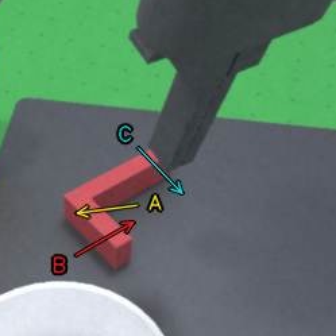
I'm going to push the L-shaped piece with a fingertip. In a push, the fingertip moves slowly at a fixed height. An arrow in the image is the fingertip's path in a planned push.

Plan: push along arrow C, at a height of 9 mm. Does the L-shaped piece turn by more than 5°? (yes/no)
yes
